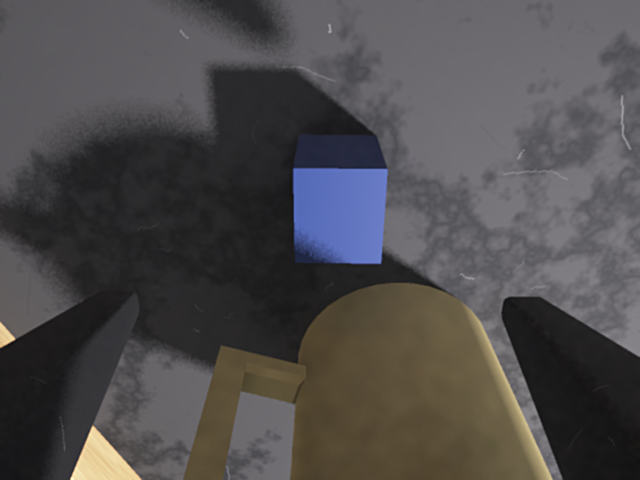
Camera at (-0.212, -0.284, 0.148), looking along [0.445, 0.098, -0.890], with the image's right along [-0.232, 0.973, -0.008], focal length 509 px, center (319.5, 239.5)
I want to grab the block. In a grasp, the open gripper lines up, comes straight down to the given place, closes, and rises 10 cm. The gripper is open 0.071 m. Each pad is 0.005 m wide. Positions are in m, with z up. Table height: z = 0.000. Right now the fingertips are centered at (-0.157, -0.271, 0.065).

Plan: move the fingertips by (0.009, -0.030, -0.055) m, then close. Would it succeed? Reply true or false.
false

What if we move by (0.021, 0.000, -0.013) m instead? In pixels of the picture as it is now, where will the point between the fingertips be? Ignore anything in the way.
(300, 345)
